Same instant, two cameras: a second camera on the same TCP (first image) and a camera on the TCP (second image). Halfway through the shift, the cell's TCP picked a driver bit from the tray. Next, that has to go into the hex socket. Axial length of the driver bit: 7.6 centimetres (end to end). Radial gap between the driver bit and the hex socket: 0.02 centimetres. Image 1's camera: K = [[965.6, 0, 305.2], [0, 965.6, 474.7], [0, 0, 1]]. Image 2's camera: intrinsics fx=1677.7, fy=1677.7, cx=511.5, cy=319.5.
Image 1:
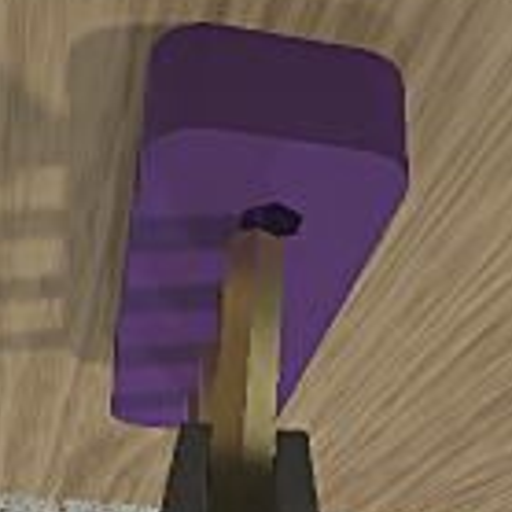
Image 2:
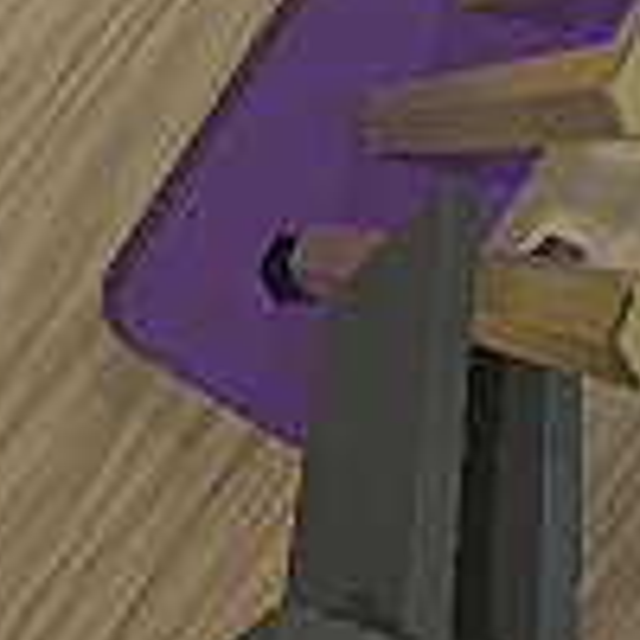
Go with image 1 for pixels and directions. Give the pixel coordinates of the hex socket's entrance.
(271, 222)

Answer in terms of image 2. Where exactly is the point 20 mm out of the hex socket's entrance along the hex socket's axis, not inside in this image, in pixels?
(347, 279)

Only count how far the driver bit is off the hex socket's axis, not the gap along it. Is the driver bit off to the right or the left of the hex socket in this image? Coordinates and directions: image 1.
The left

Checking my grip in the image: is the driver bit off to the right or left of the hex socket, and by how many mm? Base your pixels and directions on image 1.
Left, 2 mm

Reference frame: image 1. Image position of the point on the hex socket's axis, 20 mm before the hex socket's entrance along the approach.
(270, 361)

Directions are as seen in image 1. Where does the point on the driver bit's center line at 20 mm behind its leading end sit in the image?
(247, 380)

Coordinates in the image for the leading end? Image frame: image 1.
(257, 243)

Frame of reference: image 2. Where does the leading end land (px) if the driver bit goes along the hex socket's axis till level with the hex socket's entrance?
(318, 258)

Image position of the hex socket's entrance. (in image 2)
(296, 270)

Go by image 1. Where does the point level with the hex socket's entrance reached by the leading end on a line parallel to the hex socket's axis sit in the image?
(257, 230)

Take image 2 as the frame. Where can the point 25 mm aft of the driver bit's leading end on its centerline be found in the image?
(403, 277)

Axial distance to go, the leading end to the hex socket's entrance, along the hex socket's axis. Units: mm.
2 mm

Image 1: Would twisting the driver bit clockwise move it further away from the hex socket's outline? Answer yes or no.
No

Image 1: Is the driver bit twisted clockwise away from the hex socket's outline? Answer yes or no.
No

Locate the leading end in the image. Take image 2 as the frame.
(323, 259)
